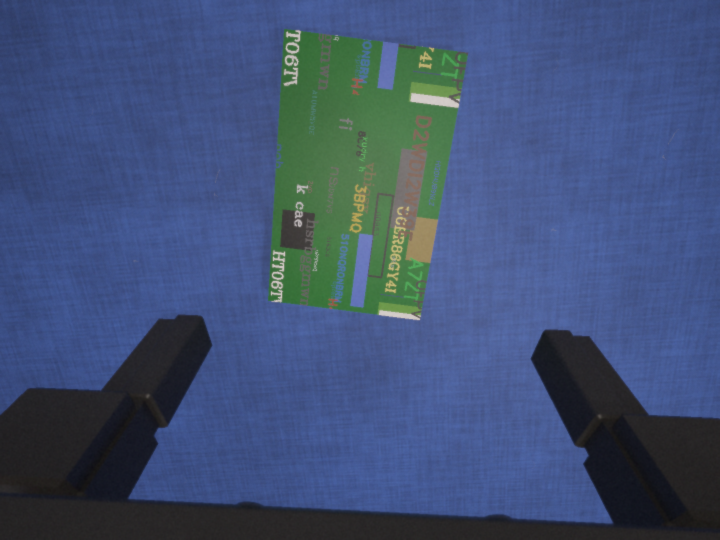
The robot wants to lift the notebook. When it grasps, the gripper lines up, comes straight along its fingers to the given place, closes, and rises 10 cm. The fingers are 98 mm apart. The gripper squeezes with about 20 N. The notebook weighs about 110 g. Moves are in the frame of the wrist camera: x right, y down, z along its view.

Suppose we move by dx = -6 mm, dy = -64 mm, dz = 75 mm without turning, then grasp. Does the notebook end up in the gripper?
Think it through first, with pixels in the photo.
Open fingertips: (263, 183) and (447, 189)
Their height above the table: 7 mm
Way in: clear.
The fingers overlap it by 7 mm from their tips.
Width at the pads: 88 mm
Once gripped, the pads press on it about 5° from head-on.
Weight: about 110 g
Center of mass: (358, 188)
The pads can hold that.
Answer: Yes

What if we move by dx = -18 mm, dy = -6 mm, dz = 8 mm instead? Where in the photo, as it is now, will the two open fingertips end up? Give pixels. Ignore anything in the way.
(164, 307) and (465, 319)

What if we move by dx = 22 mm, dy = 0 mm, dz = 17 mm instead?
(292, 321) and (571, 333)
